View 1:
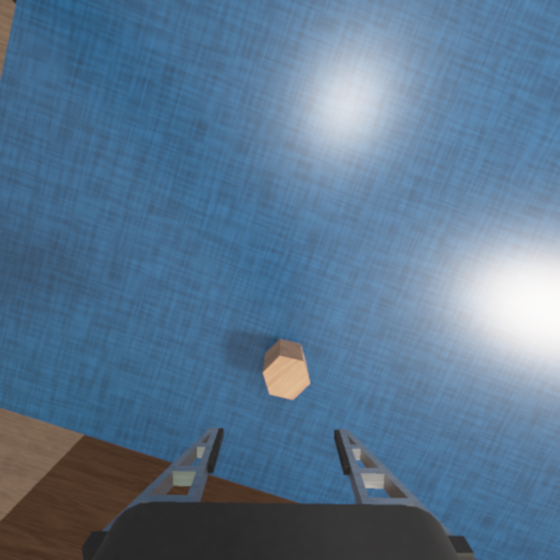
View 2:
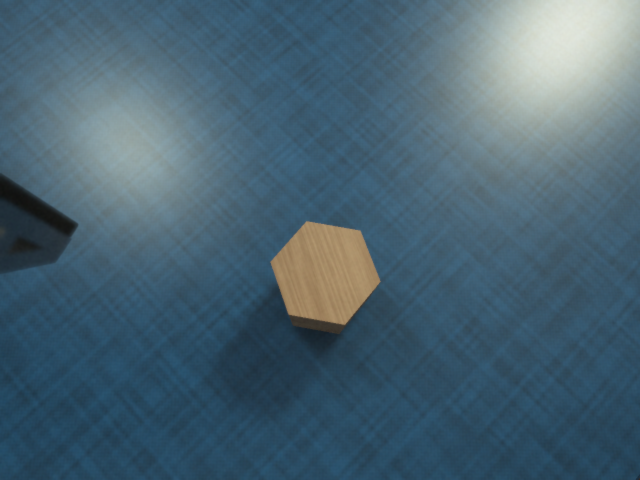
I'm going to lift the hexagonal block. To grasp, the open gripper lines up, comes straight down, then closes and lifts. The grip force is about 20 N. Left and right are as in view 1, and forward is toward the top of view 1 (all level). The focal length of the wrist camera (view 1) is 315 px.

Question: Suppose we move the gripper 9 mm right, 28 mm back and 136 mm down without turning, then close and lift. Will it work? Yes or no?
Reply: Yes

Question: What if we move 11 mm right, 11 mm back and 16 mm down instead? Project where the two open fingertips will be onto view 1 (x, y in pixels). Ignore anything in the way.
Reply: (249, 431) and (348, 432)

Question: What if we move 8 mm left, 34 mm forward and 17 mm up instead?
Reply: (194, 381) and (322, 382)
